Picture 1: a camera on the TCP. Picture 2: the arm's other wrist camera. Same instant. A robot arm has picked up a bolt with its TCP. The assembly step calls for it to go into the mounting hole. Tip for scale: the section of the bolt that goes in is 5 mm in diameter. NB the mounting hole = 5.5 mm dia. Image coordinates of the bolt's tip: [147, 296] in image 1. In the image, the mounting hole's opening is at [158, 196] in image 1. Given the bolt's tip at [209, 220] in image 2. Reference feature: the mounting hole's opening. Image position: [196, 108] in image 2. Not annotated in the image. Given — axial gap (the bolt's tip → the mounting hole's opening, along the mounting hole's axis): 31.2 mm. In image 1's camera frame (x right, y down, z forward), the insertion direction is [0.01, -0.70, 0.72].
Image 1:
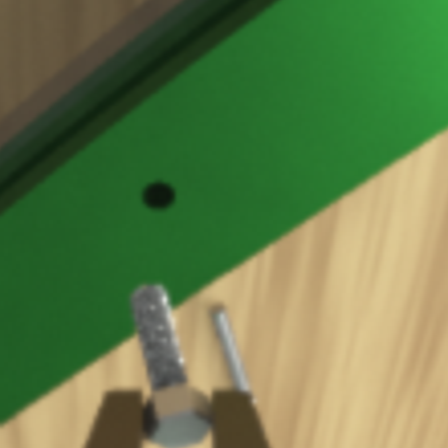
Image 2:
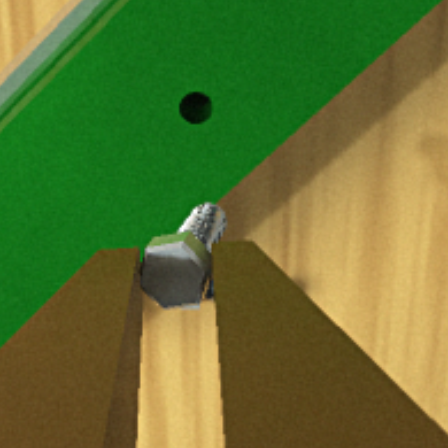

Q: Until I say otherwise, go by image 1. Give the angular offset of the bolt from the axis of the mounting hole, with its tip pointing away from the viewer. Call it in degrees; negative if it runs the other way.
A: -10
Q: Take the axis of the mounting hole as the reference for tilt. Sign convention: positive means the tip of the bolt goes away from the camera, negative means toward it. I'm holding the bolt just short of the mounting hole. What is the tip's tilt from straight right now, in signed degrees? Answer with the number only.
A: -10
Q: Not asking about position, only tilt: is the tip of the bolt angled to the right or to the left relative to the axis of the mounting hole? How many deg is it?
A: 12° left
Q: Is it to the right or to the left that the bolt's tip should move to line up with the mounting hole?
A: Right
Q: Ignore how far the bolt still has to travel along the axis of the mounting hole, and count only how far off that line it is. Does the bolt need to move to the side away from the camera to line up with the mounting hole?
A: Yes
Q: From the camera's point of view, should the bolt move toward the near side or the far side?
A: Toward the far side.
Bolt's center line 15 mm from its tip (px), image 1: [169, 384]
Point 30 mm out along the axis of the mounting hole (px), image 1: [154, 314]
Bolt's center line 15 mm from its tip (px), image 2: [185, 256]
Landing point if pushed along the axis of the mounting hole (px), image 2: [203, 132]
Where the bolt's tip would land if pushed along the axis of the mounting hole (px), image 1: [152, 174]
